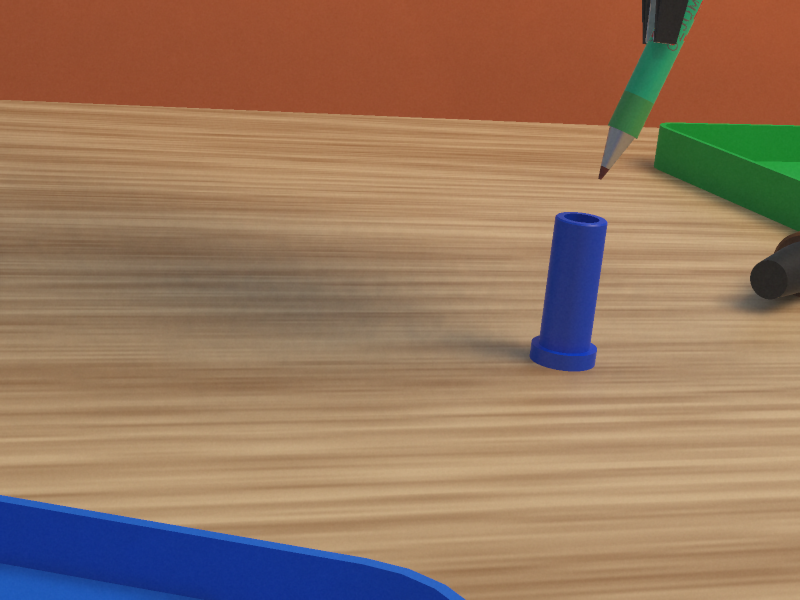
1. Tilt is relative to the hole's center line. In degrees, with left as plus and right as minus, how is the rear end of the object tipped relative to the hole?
-18°

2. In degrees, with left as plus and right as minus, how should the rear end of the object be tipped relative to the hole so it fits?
+18°

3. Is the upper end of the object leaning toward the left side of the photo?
No

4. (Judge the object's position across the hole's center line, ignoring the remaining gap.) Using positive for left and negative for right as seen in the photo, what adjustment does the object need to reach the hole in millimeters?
+3.3 mm

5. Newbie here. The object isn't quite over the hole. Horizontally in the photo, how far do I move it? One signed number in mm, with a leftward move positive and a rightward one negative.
+3.3 mm

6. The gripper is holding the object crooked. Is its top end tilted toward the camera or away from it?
away

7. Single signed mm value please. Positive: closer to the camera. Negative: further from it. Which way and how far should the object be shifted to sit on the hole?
-3.9

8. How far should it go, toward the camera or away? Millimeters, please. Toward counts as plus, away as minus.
-3.9 mm
